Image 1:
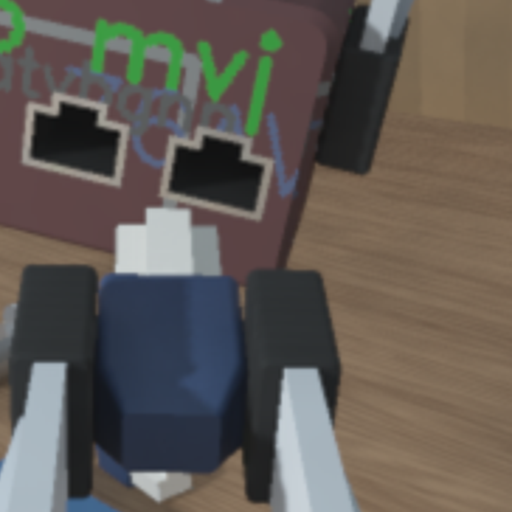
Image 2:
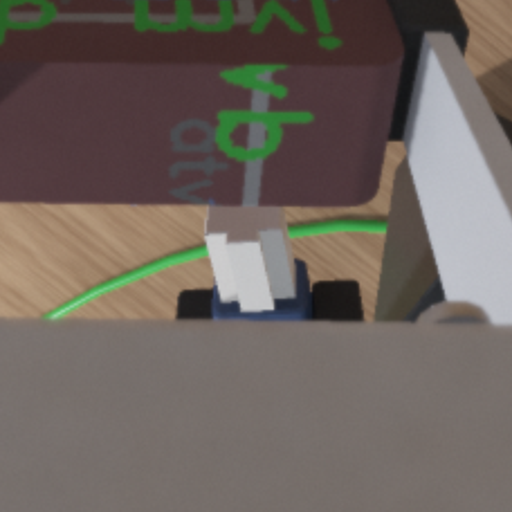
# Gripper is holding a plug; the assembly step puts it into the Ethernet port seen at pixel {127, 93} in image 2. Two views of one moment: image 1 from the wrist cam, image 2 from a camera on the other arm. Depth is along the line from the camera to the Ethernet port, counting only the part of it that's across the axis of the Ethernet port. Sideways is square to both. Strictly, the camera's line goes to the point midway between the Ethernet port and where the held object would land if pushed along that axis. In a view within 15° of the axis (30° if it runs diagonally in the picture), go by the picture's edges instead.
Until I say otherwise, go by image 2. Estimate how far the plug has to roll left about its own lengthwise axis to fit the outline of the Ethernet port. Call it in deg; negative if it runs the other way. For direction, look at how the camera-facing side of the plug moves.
-7
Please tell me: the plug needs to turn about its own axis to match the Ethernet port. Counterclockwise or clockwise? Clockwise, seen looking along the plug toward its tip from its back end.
Clockwise
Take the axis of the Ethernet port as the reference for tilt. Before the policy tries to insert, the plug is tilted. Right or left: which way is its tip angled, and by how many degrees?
Left, 14 degrees
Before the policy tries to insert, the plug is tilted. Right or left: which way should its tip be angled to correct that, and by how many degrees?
Right, 14 degrees
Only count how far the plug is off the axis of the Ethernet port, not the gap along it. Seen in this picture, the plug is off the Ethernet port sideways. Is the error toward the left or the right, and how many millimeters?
Toward the right, 18 mm
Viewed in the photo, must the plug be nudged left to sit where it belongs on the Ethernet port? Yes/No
Yes
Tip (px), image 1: (166, 249)
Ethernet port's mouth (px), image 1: (74, 144)
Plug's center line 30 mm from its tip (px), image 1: (169, 396)
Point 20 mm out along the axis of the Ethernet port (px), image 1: (29, 209)
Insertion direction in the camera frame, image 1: [0.25, -0.54, 0.80]
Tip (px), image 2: (243, 216)
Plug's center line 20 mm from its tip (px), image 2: (264, 306)
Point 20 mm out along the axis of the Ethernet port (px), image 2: (126, 200)
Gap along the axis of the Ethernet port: 22 mm
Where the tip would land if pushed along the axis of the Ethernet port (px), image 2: (254, 97)
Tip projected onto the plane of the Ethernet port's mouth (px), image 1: (203, 171)
